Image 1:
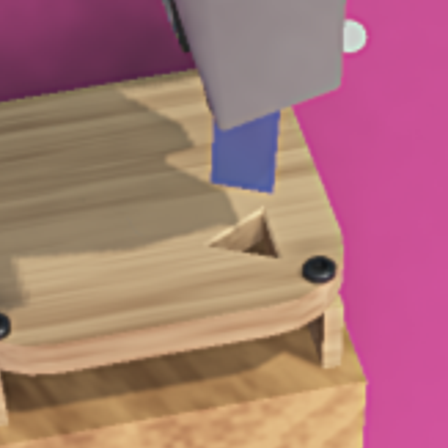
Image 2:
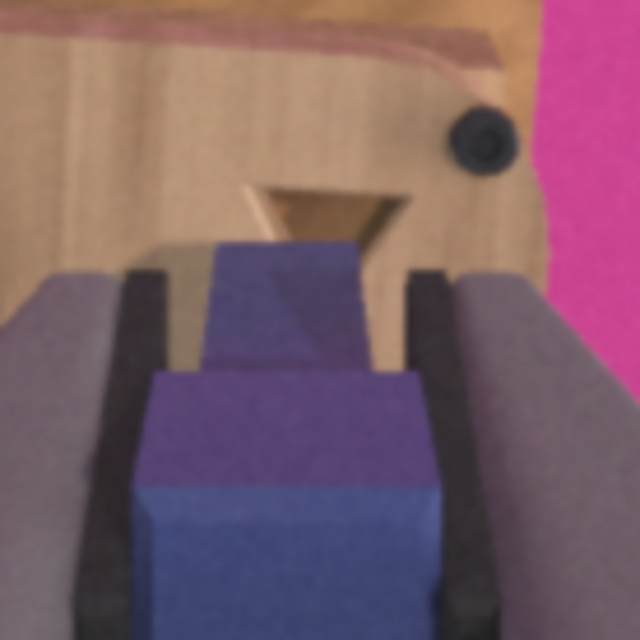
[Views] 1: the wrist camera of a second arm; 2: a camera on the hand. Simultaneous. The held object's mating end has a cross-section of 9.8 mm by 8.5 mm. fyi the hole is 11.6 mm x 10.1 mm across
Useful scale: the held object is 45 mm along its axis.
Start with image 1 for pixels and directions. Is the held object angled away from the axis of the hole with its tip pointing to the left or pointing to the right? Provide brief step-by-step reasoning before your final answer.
Tip at (246, 179)
10 mm back along its center line: (250, 120)
If it were straight, that would be at (245, 121)
The difference has a component of 4.9 px to the right
At about 6.82 px/mm, that's 4.9 / 6.82 = 0.7 mm
Its back end leans asin(0.7 / 10) = 4° that way, so its tip points to the left
Answer: left

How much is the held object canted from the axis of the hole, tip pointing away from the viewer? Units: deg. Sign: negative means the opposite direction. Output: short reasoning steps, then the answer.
If it were straight, the held object would be seen about 54° from end-on
It's seen about 55° from end-on
Its back end leans 55 - 54 = 1° away from the viewer, so its tip points toward the viewer
Answer: -1

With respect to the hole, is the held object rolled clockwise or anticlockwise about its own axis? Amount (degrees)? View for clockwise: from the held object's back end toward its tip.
anticlockwise, 4 degrees

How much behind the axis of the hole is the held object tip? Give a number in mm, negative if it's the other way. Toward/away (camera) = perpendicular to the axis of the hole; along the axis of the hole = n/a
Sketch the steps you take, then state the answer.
Image 1: tip at (246, 179), hole at (249, 236)
Image 2: tip at (286, 279), hole at (324, 237)
Let g be the gap along the axis, d the offset away from image 1's camera, and s the offset to the right in image 1
s ≈ -0.3 mm
In image 1 it looks 8.4 mm out along the axis: 0.79 g + 0.61 d = 8.4
In image 2 it looks -2.8 mm across the axis (right is positive): -0.95 d + 0.31 s = -2.8
Solving: g = 8.4 mm, d = 2.8 mm
Answer: 2.8
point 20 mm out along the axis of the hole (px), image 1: (247, 122)
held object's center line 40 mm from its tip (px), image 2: (286, 592)
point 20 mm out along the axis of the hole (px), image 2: (330, 365)
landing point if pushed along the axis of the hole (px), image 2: (287, 231)
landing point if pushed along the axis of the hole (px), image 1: (246, 225)

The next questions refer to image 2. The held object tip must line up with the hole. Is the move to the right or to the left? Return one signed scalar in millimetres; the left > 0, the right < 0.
-2.8

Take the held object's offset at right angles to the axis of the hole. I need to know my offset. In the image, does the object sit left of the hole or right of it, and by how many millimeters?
Left of it, 2.8 mm
